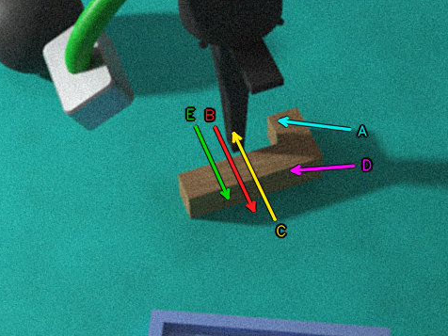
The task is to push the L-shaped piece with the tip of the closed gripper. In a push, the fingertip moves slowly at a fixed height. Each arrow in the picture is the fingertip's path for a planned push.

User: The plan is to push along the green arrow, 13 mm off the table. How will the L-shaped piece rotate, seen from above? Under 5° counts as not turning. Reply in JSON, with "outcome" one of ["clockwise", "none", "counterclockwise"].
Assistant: {"outcome": "counterclockwise"}
